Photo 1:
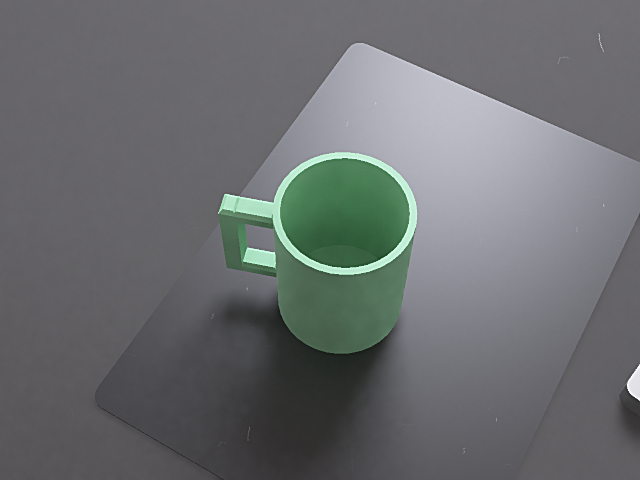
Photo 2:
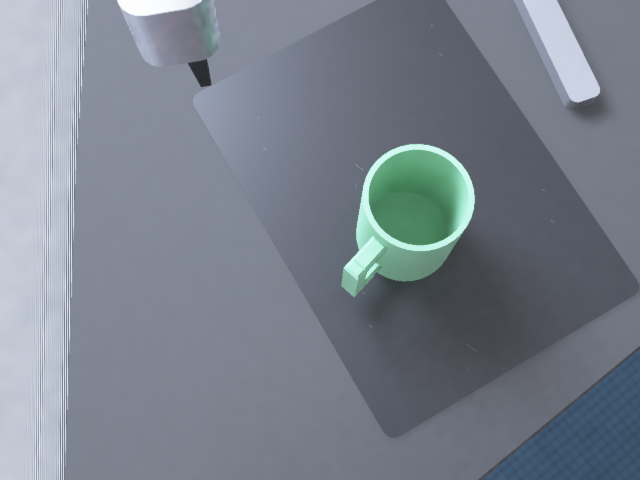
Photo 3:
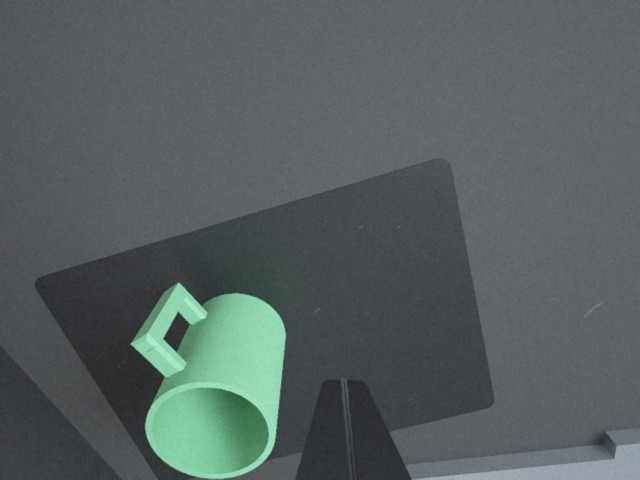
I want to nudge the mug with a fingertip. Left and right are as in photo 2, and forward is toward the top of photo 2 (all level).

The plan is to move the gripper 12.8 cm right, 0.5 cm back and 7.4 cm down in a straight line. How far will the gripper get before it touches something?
All the way
